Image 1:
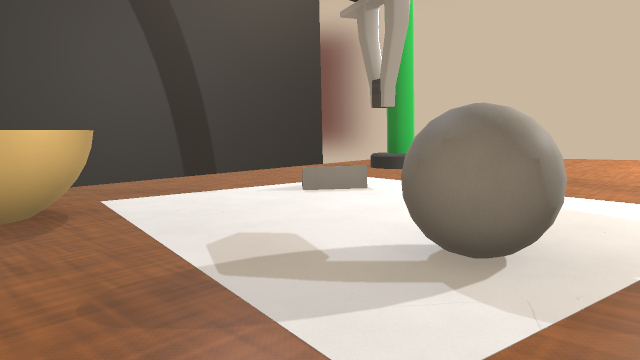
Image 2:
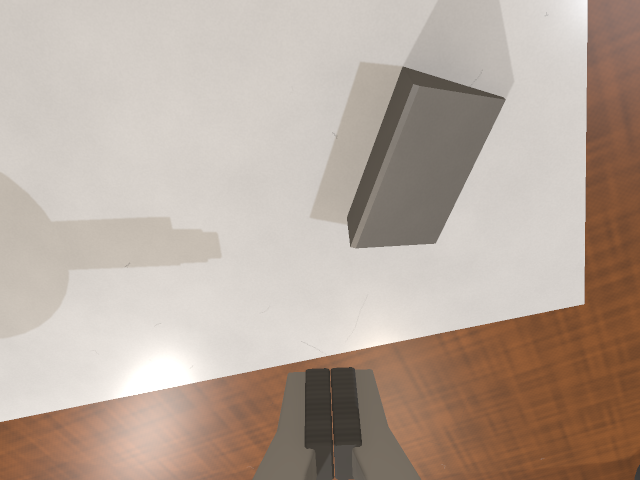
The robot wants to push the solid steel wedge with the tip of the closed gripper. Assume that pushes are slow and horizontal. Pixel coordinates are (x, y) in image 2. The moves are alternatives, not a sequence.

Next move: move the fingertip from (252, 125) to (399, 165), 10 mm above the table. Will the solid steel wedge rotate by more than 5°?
No

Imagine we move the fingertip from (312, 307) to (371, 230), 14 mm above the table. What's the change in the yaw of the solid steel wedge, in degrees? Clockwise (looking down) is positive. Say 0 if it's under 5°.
0

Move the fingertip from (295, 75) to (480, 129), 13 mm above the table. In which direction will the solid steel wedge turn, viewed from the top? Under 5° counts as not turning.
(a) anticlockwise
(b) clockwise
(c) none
b

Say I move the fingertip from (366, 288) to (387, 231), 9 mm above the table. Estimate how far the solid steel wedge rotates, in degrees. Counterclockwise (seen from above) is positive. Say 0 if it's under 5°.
0
